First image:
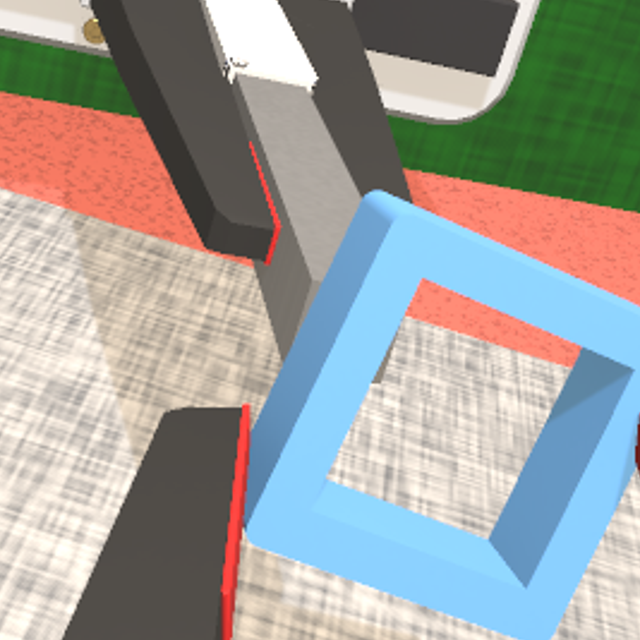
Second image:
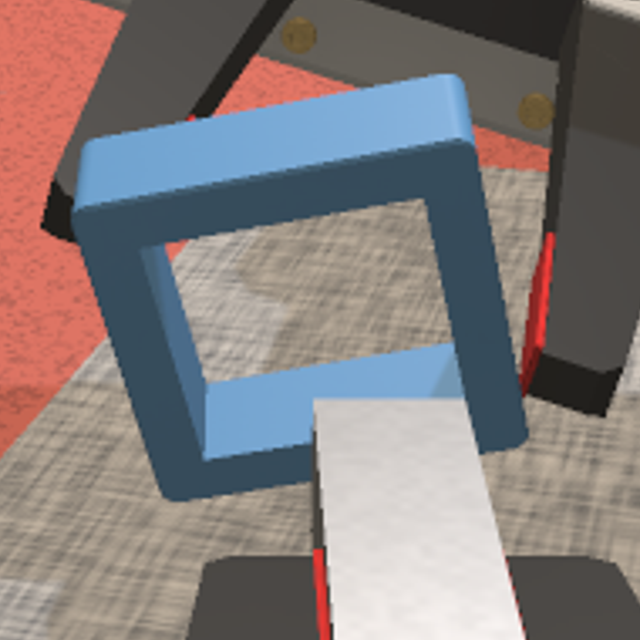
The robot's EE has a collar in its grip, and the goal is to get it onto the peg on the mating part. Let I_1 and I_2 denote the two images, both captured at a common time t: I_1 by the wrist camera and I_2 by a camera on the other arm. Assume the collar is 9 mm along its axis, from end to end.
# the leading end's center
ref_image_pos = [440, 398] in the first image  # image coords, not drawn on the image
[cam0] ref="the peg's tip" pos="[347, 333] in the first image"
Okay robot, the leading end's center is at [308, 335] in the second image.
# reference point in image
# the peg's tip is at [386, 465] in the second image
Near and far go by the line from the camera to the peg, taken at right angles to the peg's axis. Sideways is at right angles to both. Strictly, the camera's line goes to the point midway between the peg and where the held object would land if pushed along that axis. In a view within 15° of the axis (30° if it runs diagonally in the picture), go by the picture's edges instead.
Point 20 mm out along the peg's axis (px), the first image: [395, 456]
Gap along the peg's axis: 14.4 mm
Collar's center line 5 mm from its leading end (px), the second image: [307, 294]
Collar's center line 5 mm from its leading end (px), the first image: [458, 419]
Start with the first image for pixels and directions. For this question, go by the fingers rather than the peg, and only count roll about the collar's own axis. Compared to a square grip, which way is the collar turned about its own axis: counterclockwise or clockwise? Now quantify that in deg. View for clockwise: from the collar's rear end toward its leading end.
25° clockwise
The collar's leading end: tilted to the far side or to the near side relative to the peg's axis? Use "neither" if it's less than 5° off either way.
Far side
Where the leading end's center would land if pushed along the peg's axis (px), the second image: [317, 428]
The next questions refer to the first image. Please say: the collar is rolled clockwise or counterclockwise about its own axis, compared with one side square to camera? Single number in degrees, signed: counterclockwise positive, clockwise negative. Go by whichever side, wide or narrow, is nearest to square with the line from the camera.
24
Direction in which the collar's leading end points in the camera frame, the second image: [-0.01, 0.54, -0.84]
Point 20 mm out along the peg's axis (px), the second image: [366, 337]
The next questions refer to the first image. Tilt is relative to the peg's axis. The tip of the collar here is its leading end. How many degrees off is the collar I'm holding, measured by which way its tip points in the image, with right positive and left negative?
-7°
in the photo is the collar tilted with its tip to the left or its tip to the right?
left
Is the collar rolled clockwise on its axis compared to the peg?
Yes
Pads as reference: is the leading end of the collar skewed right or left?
Left
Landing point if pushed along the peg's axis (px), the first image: [400, 315]
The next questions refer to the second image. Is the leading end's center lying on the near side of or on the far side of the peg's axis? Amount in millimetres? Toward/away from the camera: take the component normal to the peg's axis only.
3.5 mm to the near side
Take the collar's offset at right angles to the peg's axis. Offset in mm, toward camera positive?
3.5 mm
